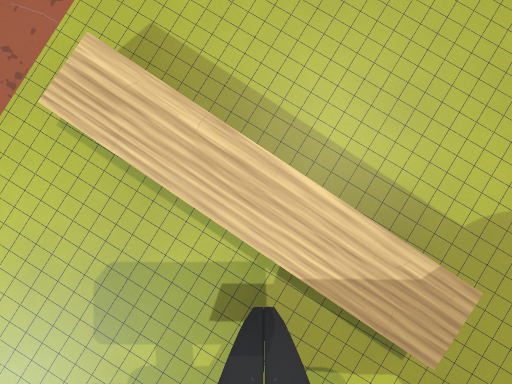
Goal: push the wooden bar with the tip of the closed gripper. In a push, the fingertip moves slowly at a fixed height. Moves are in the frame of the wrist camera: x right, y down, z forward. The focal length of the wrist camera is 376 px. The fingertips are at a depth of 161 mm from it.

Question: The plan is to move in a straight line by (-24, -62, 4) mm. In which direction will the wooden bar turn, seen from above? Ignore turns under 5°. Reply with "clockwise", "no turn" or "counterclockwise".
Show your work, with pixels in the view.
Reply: The push goes from (263, 313) to (208, 169).
In the view, it goes mostly up.
The center of mass is at (255, 196).
The push's line passes left of the center of mass.
Pushing up, left of the center of mass, turns it clockwise.
Answer: clockwise
